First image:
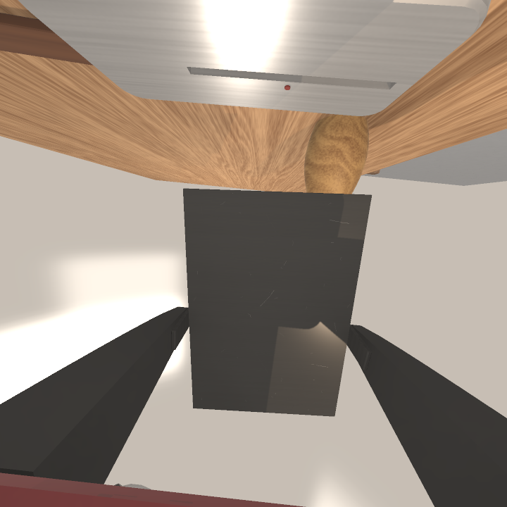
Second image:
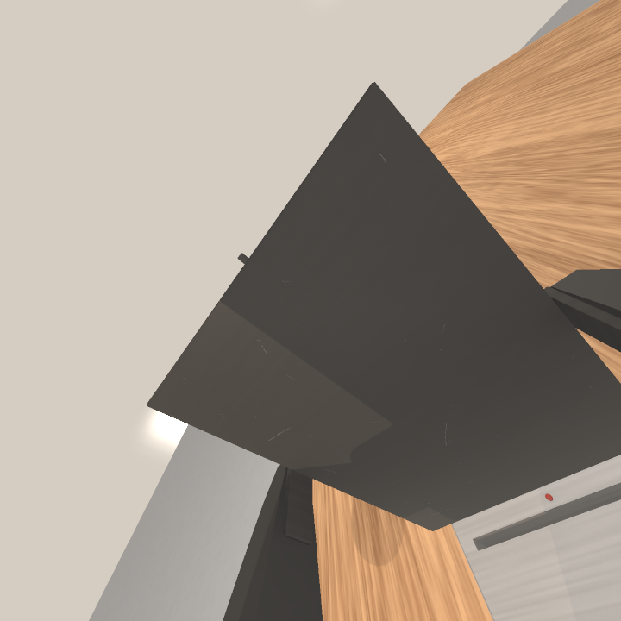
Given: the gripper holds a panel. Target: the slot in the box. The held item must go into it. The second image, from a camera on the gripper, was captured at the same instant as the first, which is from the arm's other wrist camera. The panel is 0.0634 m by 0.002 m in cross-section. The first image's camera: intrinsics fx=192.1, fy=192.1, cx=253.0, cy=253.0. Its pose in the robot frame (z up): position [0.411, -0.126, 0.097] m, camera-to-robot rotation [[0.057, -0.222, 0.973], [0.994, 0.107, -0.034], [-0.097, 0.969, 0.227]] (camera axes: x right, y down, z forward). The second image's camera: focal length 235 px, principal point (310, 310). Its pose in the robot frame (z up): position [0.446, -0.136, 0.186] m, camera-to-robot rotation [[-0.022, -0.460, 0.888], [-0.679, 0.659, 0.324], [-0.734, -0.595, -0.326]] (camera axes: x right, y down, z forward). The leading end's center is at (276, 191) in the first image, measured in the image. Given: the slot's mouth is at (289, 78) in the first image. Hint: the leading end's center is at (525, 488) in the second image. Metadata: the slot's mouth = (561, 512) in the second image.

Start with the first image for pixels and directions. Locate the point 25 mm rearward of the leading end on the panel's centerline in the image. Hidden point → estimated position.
(272, 262)
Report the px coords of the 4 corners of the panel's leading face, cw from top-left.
(184, 188), (369, 194), (366, 195), (187, 188)
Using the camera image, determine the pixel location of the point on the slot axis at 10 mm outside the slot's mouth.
(284, 114)
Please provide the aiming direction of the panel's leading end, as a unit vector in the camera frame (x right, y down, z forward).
[0.04, -0.97, -0.23]
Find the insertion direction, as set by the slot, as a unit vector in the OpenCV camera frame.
[0.10, -0.97, -0.23]
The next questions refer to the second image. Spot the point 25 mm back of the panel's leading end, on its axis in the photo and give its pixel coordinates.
(474, 455)
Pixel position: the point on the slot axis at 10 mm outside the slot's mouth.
(549, 503)
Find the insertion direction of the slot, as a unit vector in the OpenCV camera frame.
[0.73, 0.60, 0.33]
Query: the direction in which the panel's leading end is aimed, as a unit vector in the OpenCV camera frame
[0.77, 0.55, 0.30]
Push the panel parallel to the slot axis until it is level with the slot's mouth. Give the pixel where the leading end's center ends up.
(571, 525)
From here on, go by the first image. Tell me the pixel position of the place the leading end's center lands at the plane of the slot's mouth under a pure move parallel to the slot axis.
(290, 70)
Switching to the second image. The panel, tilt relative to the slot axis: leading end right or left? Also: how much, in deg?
3.6 degrees right
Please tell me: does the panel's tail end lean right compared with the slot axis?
no
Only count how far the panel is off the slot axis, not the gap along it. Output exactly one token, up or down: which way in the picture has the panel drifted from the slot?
down
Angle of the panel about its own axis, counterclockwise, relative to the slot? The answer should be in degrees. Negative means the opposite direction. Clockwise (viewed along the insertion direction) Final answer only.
-1.6
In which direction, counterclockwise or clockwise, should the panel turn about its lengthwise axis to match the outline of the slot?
counterclockwise
